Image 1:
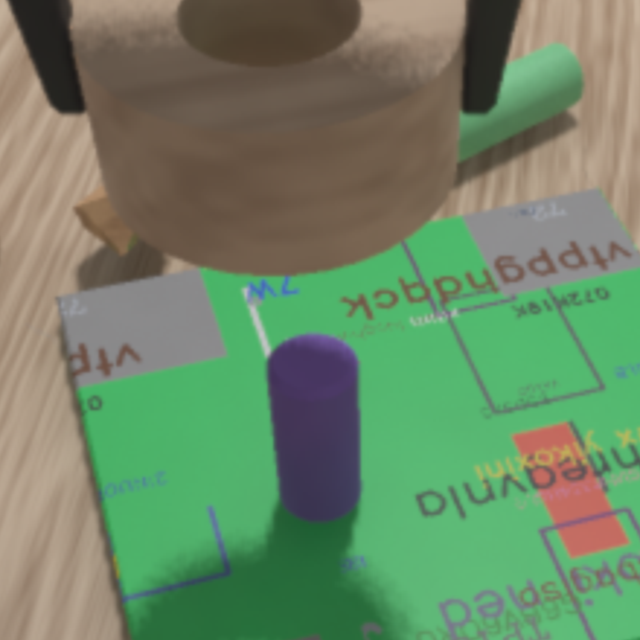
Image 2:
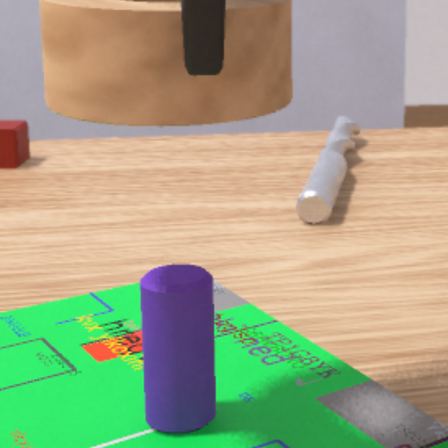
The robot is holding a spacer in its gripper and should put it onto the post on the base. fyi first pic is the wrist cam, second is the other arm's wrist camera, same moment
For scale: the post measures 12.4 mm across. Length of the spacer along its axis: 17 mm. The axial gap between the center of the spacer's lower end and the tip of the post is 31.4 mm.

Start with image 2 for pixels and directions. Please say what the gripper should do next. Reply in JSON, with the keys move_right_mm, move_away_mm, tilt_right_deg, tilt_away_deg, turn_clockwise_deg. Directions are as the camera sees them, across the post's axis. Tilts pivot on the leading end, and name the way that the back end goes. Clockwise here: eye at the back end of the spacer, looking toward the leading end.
{"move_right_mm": -0.2, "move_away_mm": 2.1, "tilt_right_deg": 0, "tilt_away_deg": 0, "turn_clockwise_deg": 0}
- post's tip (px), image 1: (312, 360)
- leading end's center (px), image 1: (280, 158)
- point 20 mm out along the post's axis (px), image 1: (304, 240)
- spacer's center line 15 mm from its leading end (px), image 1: (270, 33)
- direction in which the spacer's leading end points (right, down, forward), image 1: [0.00, 0.58, 0.81]
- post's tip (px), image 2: (176, 274)
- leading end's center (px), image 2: (172, 100)
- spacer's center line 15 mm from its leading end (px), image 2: (169, 9)
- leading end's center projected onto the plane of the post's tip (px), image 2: (177, 278)
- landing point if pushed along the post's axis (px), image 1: (296, 360)
